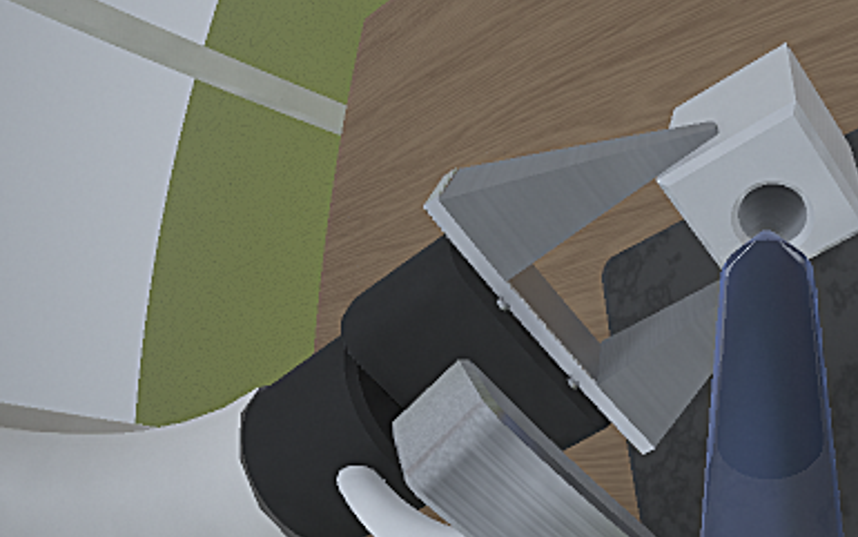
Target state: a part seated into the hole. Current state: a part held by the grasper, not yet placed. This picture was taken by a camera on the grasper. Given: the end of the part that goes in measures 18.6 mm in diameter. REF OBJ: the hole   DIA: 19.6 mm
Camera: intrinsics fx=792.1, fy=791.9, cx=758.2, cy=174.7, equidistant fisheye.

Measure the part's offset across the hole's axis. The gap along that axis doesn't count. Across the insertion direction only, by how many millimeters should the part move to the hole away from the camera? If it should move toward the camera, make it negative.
+20 mm
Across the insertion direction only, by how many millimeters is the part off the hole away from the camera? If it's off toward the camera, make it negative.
-20 mm
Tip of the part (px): [766, 239]
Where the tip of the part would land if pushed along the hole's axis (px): [763, 152]
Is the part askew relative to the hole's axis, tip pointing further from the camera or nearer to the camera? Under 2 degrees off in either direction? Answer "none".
none
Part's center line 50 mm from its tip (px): [769, 390]
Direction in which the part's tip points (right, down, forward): [0.00, -0.42, 0.91]
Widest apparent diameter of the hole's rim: 70 px
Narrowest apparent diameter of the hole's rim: 61 px
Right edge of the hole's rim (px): [807, 216]
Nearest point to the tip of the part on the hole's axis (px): [778, 316]
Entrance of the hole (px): [772, 218]
